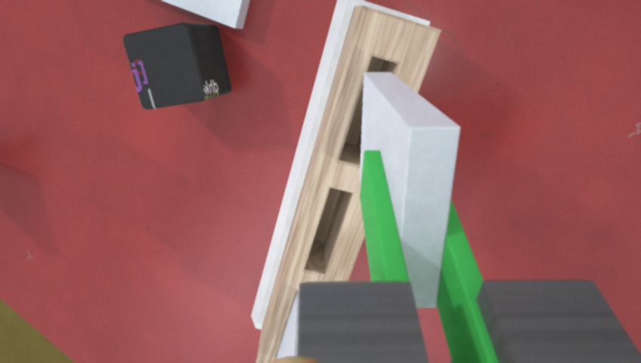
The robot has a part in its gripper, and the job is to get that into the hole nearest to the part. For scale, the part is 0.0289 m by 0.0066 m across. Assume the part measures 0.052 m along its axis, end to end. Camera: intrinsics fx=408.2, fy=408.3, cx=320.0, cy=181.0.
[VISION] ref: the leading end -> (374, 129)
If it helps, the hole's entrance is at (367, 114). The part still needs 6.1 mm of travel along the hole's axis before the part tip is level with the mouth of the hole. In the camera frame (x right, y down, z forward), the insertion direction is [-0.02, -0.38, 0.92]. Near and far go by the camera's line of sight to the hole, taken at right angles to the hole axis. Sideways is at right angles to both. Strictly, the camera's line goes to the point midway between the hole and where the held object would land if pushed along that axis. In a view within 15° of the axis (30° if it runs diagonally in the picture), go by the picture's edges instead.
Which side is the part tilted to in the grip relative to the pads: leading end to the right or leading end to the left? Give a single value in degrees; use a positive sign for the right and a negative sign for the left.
0
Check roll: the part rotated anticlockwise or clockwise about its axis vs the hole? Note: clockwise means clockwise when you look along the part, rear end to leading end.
Anticlockwise
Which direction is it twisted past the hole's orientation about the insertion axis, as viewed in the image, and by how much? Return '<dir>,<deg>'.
counterclockwise,16
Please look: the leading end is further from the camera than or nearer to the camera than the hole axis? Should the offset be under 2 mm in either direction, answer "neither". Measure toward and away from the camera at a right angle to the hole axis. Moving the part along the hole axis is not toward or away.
Further
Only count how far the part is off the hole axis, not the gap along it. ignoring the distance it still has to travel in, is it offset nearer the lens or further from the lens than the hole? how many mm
further from the lens, 2.8 mm
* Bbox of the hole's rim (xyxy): [339, 56, 398, 167]
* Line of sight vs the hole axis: 15°
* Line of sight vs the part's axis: 17°
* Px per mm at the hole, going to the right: 3.8
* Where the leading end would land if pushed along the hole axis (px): (371, 123)
